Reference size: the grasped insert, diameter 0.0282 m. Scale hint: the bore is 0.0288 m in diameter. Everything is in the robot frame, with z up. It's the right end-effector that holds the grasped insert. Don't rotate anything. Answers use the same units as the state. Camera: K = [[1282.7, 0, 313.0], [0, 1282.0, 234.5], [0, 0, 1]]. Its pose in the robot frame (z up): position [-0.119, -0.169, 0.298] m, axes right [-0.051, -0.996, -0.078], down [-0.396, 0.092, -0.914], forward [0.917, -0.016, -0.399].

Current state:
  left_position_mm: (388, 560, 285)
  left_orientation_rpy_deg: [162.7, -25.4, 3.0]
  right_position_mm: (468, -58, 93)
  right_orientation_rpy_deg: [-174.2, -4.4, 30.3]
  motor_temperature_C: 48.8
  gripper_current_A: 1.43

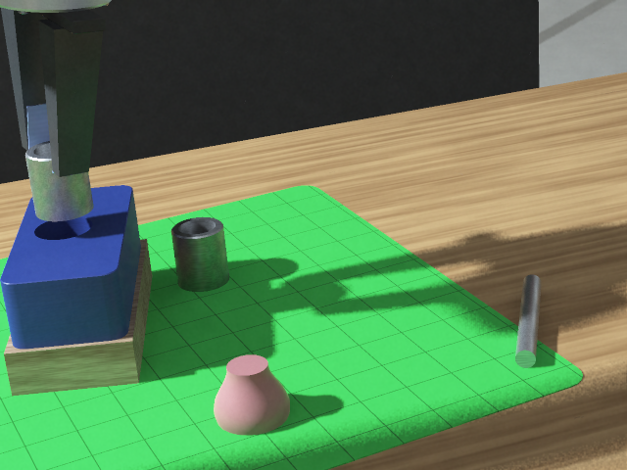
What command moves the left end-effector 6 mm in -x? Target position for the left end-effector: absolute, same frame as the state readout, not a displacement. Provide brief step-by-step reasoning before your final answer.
Now at (388, 560, 285)
Move by (-6, 0, 0)
x: 388 - 6 = 382
y: 560 + 0 = 560
z: 285 + 0 = 285
Final answer: (382, 560, 285)
